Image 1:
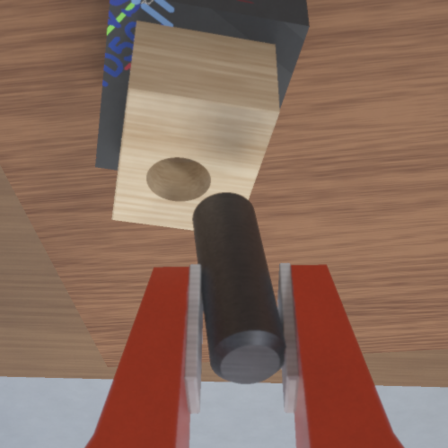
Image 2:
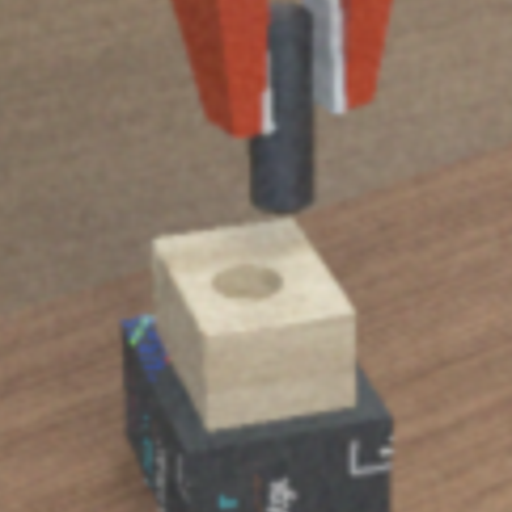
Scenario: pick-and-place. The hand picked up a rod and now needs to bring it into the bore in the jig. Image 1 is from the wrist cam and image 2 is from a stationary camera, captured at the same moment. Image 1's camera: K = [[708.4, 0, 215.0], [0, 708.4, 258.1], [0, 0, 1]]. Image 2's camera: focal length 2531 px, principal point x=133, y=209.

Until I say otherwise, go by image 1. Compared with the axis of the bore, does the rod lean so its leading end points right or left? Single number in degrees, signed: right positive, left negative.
-6

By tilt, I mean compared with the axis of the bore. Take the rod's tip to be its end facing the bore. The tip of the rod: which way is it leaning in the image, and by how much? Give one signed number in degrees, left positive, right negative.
6°

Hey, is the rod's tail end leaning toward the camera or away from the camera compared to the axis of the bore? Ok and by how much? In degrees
toward, 13 degrees

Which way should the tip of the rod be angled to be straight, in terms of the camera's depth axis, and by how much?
Toward the camera, 13°

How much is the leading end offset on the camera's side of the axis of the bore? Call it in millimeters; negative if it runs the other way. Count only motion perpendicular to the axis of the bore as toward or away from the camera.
4.1
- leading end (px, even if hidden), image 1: x=222, y=213
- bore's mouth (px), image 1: x=178, y=180
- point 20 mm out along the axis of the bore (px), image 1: x=174, y=249
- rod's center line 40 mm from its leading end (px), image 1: x=248, y=352
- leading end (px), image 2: x=282, y=209
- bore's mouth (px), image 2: x=247, y=282
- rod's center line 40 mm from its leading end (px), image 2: x=280, y=20
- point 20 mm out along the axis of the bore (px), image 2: x=246, y=198
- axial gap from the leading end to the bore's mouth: 13.0 mm
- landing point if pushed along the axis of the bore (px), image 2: x=282, y=263
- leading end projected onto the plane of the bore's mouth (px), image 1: x=223, y=169

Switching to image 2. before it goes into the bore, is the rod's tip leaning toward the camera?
yes

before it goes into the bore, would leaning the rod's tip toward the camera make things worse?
yes

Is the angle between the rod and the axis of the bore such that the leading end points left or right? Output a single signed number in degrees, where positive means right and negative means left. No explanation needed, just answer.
0
